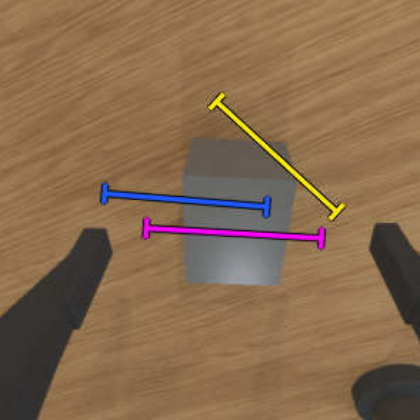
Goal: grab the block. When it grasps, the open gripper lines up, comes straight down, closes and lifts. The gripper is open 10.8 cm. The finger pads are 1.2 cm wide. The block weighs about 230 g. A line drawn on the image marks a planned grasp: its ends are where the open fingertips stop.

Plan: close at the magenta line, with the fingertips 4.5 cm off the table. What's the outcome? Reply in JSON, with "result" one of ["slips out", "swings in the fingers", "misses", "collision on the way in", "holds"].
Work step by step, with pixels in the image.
Open fingertips: [146, 228] and [321, 238]
Way in: clear.
The fingers overlap it by 0.5 cm from their tips.
Width at the pads: 6.1 cm
Once gripped, the pads press on it head-on.
Weight: about 230 g
Center of mass: [235, 211], 0.2 cm horizontally from the middle of where it's gripped
The pads can hold that.
Answer: {"result": "holds"}
